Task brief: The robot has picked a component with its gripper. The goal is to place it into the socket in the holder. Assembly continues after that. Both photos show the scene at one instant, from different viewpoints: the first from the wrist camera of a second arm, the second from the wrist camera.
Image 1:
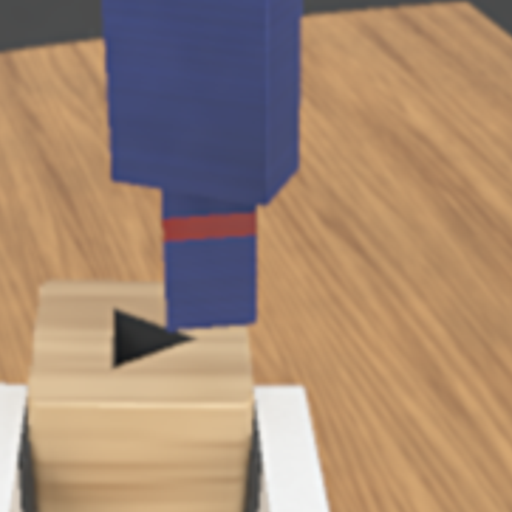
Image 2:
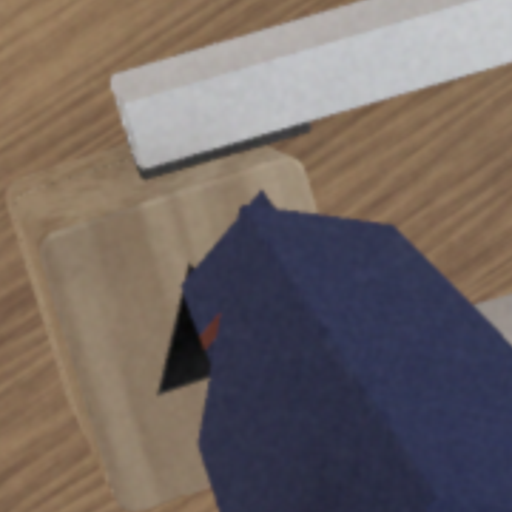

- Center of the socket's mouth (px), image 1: (141, 338)
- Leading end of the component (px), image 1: (208, 315)
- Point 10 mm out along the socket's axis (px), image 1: (141, 276)
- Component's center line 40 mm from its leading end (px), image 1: (203, 6)
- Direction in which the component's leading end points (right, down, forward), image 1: [0.02, 0.86, 0.51]
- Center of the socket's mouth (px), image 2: (210, 337)
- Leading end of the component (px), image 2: (248, 257)
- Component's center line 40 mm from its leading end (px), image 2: (370, 467)
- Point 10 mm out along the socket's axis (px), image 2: (241, 370)
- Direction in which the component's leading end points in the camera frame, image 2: [0.01, -0.17, 0.99]
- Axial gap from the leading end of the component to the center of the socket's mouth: 7.0 mm
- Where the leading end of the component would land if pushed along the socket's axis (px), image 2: (226, 240)
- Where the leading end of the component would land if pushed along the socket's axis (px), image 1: (206, 358)
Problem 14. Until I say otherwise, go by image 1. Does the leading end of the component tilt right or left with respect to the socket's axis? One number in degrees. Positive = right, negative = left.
3
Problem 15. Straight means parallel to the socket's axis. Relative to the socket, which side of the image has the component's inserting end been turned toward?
Right
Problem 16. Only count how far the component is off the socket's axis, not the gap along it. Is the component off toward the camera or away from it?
toward
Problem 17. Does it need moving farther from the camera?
Yes.
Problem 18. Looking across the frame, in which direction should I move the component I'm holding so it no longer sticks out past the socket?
To the left.
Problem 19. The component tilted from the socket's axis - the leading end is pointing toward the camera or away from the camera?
Toward
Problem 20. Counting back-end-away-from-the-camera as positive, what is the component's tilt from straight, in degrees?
7 degrees
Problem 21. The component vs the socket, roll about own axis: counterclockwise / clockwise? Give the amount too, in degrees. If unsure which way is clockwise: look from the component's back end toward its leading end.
Clockwise, 25°
